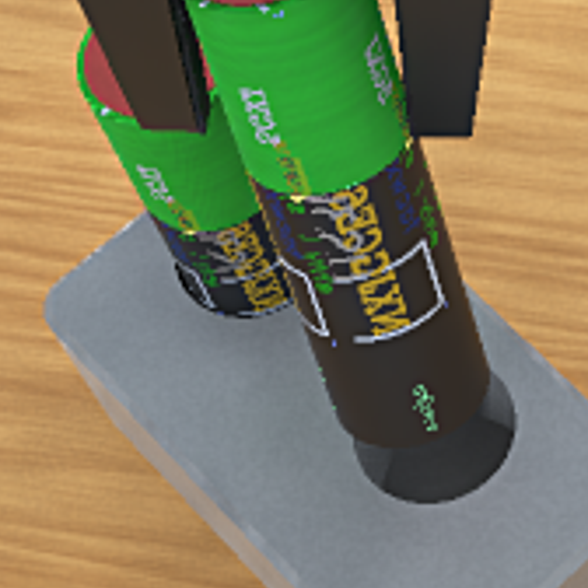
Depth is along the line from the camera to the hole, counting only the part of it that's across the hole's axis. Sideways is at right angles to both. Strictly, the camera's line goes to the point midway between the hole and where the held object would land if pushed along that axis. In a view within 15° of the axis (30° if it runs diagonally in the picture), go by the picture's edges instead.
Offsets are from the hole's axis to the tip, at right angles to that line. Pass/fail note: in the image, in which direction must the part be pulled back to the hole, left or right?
Right

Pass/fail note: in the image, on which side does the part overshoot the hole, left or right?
Left

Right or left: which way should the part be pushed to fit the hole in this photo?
It should be pushed to the right.

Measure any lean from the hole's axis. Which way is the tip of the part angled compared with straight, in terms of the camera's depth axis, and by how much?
Toward the camera, 17.9°

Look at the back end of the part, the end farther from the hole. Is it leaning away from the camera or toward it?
Away

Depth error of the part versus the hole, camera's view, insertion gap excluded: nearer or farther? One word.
nearer
